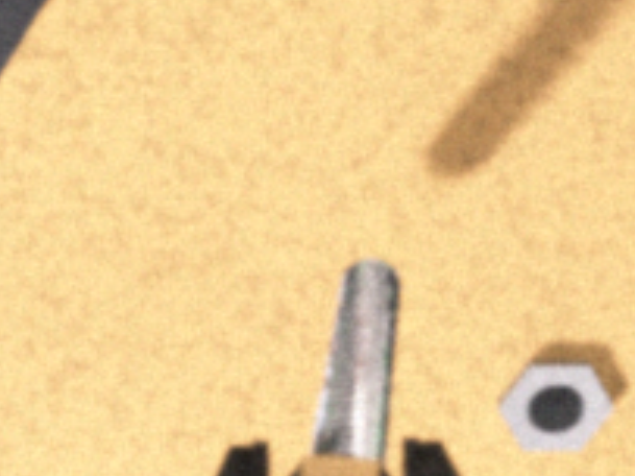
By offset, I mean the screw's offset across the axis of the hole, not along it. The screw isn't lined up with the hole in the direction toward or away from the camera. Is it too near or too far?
Too near

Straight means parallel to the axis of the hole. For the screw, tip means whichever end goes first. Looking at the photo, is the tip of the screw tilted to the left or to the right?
To the right.

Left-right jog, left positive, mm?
-21.3 mm

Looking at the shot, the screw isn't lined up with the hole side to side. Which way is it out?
Left
